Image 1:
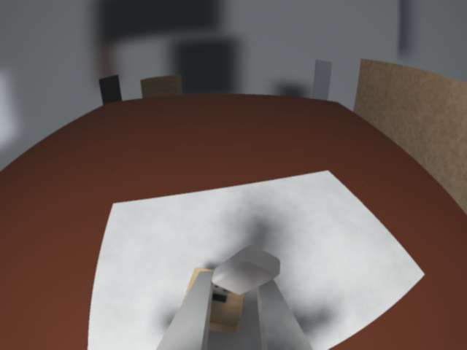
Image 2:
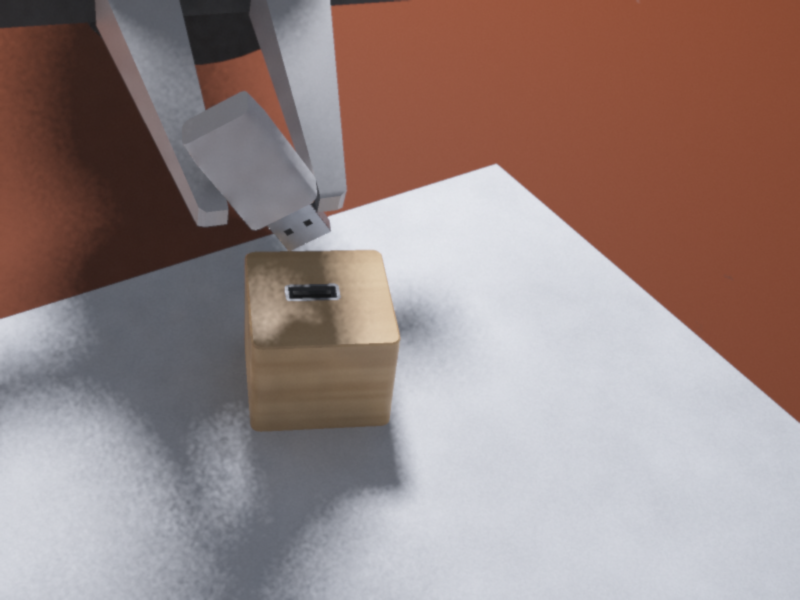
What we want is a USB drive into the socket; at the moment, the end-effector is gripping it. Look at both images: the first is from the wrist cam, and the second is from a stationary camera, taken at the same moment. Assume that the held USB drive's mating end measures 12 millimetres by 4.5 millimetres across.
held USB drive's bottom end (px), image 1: (216, 287)
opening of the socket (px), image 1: (216, 297)
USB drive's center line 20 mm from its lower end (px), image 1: (236, 276)
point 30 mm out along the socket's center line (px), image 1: (212, 276)
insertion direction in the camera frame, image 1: [0.00, 0.84, 0.54]
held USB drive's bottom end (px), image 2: (309, 236)
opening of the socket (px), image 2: (312, 292)
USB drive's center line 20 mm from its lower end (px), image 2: (266, 181)
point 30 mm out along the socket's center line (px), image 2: (318, 196)
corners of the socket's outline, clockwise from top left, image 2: (287, 286), (335, 285), (337, 297), (289, 299)
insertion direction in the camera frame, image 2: [-0.10, 0.74, 0.66]
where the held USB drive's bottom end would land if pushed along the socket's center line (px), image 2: (306, 291)
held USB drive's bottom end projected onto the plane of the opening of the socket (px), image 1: (218, 298)
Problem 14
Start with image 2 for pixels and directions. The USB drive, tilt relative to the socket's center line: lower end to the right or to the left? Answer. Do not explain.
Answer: right
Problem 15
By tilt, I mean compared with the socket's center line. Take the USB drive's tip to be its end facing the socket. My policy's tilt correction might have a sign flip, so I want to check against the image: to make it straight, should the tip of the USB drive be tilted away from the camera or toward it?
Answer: The tip should be tilted toward the camera.
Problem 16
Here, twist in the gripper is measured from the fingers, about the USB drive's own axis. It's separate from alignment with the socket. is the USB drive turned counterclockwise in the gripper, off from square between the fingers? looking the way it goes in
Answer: no
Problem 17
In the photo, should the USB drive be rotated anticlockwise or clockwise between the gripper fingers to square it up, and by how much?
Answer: It should be rotated 13° anticlockwise between the fingers.
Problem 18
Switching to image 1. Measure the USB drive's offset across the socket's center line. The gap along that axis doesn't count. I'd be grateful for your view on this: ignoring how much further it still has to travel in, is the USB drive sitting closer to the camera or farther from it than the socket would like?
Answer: closer
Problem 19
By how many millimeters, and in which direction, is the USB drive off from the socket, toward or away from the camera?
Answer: 1.1 mm toward the camera
